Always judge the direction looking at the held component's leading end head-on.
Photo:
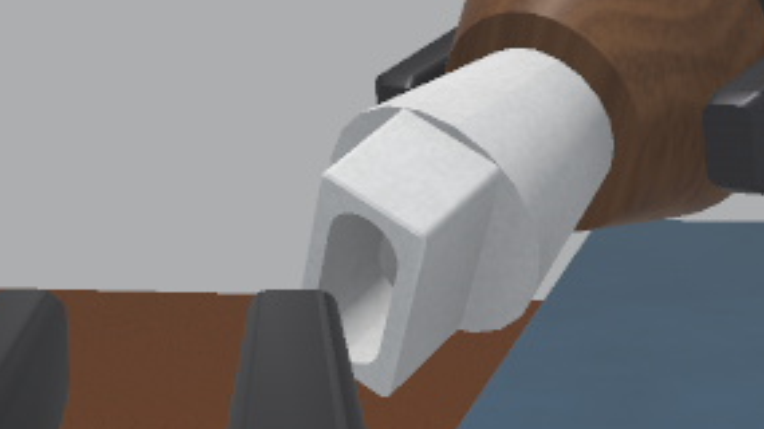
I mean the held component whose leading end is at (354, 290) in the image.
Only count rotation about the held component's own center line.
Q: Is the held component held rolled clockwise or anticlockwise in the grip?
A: clockwise
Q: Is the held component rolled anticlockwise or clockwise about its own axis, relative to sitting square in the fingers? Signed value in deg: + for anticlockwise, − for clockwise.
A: -30
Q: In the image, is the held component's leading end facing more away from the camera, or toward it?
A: toward
